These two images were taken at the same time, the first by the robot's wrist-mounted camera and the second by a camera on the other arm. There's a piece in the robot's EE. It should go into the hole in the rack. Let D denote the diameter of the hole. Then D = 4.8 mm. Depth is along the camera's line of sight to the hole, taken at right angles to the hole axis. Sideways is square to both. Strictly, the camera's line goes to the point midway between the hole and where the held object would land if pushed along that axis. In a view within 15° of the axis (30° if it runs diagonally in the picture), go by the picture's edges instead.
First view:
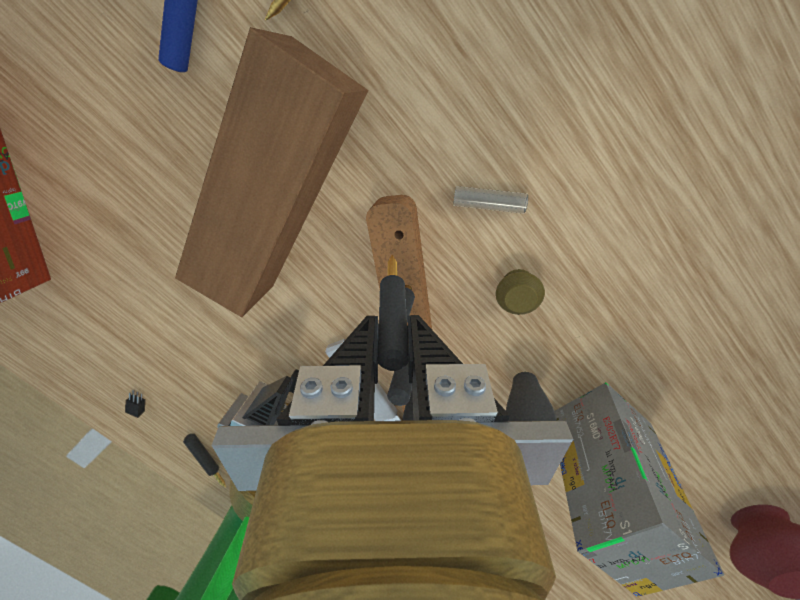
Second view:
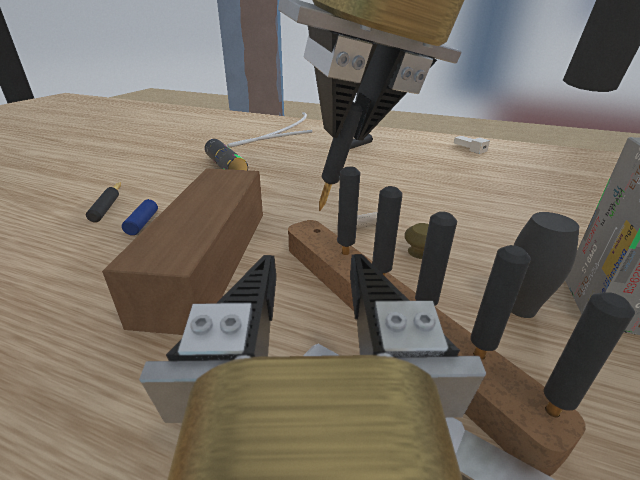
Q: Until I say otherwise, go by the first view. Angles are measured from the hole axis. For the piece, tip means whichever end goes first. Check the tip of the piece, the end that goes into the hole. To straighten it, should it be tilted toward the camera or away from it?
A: Away from it
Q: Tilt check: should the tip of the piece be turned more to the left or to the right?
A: right
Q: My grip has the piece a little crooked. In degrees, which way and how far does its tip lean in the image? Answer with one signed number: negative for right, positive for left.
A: 15°
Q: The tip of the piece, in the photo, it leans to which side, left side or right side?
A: left
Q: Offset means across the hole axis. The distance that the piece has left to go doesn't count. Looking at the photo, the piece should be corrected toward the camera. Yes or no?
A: Yes
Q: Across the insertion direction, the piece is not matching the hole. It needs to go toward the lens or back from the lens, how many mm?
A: Toward the lens, 4 mm.
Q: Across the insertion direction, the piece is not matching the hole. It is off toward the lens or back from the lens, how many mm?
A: Back from the lens, 4 mm.
